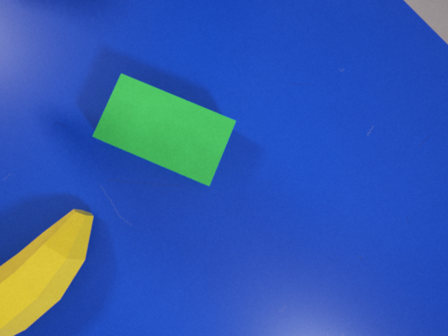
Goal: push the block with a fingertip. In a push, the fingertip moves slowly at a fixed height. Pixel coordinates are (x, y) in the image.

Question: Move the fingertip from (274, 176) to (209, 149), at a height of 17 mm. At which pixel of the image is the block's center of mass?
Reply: (165, 131)

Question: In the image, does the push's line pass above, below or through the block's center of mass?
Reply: Through it

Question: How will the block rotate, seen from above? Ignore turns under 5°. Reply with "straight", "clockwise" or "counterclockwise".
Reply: straight
